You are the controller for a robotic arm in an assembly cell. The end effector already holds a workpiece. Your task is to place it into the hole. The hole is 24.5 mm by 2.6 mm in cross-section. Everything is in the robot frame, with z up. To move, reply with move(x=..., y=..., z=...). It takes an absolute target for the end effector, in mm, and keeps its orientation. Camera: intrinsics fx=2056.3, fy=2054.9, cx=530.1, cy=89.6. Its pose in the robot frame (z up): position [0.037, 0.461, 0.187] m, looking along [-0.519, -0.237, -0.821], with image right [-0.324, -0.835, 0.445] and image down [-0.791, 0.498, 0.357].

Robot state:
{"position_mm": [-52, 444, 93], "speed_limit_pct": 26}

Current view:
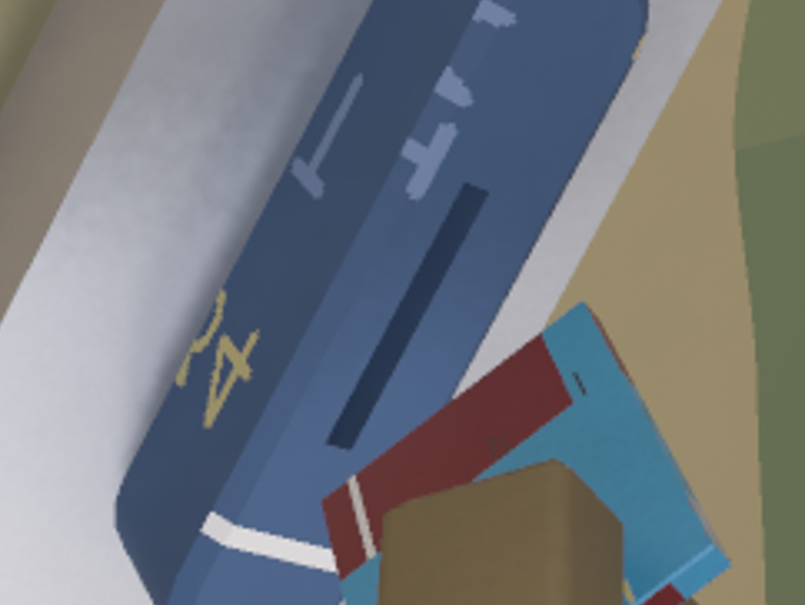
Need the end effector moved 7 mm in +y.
move(x=-52, y=451, z=93)
